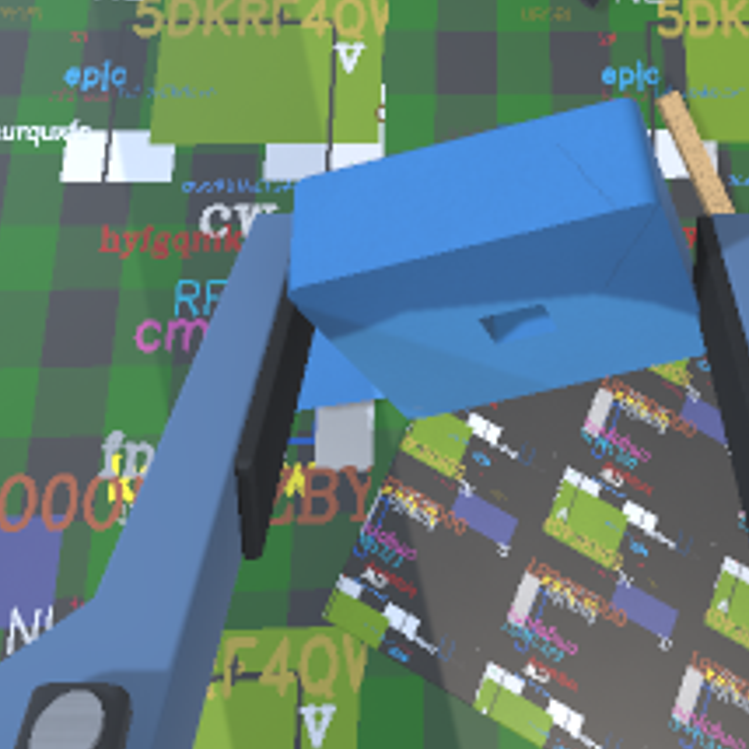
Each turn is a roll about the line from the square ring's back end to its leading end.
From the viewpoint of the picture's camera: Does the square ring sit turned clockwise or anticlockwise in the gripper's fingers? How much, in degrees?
anticlockwise, 16°
